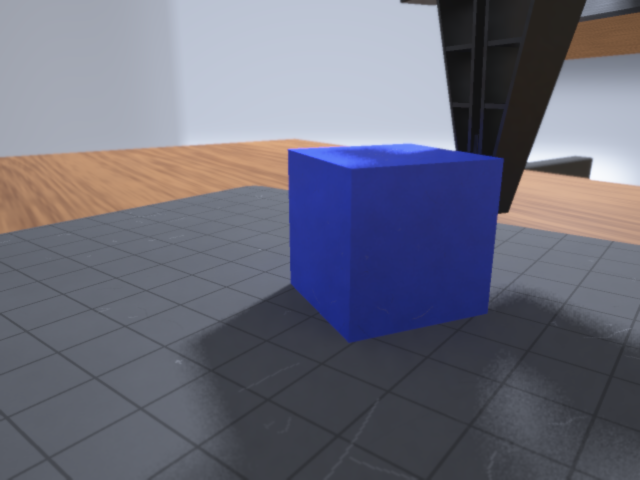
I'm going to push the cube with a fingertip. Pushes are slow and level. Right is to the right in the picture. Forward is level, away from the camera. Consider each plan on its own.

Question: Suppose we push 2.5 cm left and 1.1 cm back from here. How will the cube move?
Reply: It slides along with almost no turn.

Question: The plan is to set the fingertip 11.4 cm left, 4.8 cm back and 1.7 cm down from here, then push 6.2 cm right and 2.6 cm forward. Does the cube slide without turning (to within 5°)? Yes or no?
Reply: Yes

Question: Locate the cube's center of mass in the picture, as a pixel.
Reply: (384, 228)

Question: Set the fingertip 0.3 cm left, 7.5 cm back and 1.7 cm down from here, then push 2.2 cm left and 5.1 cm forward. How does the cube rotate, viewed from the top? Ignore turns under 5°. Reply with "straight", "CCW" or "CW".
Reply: CCW

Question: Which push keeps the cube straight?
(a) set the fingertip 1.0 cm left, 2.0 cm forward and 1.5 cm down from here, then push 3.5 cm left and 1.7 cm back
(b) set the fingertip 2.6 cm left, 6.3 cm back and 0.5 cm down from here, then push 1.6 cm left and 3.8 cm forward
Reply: (b)

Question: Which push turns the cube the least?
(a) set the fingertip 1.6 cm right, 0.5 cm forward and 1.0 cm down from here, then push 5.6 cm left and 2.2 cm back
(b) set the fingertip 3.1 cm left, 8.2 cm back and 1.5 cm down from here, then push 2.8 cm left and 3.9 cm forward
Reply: (a)

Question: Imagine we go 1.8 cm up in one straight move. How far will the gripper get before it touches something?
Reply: All the way

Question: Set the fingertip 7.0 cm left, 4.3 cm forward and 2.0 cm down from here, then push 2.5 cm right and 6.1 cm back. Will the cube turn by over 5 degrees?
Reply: No.

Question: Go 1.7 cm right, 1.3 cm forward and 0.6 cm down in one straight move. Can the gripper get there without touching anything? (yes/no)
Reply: yes

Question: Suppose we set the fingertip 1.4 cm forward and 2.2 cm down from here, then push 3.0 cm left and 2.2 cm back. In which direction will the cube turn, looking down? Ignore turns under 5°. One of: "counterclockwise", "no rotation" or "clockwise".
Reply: no rotation
